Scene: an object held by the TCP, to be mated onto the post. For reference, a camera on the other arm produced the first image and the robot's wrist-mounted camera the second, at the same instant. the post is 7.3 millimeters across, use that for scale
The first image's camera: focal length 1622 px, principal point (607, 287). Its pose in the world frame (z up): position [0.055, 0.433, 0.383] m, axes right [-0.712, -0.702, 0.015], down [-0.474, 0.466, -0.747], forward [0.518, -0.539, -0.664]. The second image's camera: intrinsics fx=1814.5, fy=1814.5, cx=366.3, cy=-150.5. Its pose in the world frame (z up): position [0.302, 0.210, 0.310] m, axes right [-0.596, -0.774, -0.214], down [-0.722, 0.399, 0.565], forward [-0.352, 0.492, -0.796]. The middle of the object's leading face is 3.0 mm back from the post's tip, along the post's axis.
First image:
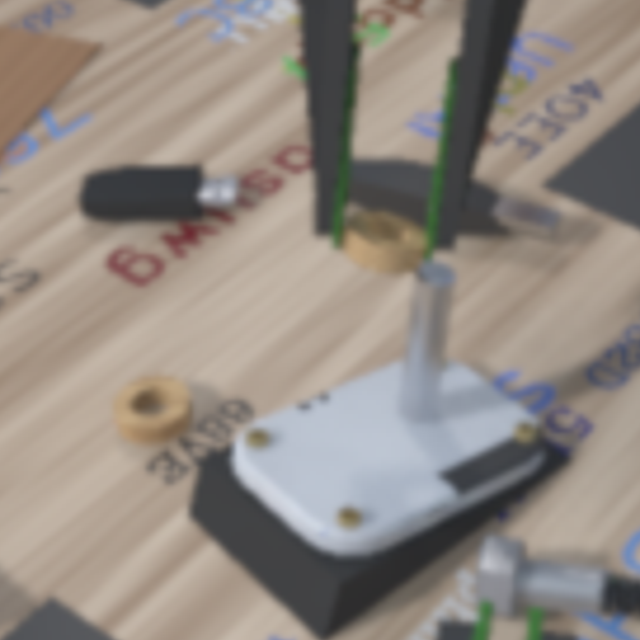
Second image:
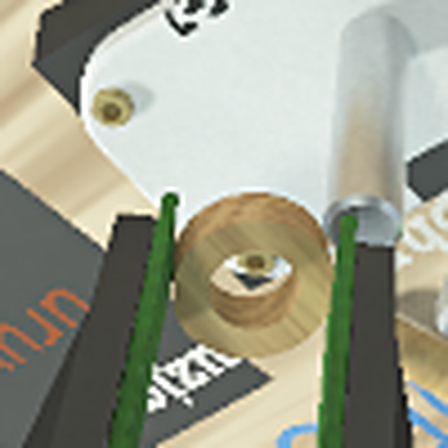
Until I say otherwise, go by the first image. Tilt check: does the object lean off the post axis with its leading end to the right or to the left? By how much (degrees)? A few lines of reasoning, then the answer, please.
Leading end at (380, 255)
10 mm back along its center line: (395, 202)
If it were straight, that would be at (386, 204)
The difference has a component of 8.7 px to the right
At about 6.12 px/mm, that's 8.7 / 6.12 = 1.4 mm
Its rear end leans asin(1.4 / 10) = 8° that way, so its leading end points to the left
So: Left, 8 degrees
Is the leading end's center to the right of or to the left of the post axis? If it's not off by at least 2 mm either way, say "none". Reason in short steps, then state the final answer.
Leading end at (380, 255), post at (435, 270)
Gap along the axis ≈ 3.0 mm
Pushed straight on, it lands at (378, 270)
Its miss has a component of 56.4 px to the left
Scale that way ≈ 5.94 px/mm
Offset = 56.4 / 5.94 = 9.5 mm
So: Left
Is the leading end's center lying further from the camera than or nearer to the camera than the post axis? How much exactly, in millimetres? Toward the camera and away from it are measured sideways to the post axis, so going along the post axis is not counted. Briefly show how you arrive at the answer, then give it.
The first image: leading end at (380, 255), post at (435, 270)
The second image: leading end at (250, 259), post at (362, 231)
Let g be the gap along the axis, d the offset away from the first image's camera, and s the offset to the right in the first image
s ≈ -9.5 mm
In the first image it looks 1.3 mm out along the axis: 0.84 g + 0.54 d + 0.01 s = 1.3
In the second image it looks 3.0 mm out along the axis: 0.64 g - 0.77 d + 0.06 s = 3.0
Solving: g = 3.0 mm, d = -2.1 mm
So: Nearer, 2.1 mm
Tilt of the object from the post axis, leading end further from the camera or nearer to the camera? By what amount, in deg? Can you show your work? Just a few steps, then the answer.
If it were straight, the object would be seen about 58° from end-on
It's seen about 65° from end-on
Its rear end leans 65 - 58 = 7° further from the camera, so its leading end points nearer to the camera
So: Nearer, 7 degrees
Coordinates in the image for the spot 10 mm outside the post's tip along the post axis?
(442, 220)
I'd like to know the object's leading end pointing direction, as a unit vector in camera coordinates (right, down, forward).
[-0.30, 0.87, 0.40]
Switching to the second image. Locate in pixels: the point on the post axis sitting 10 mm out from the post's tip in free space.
(357, 309)
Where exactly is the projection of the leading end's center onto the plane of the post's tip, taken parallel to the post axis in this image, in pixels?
(253, 237)
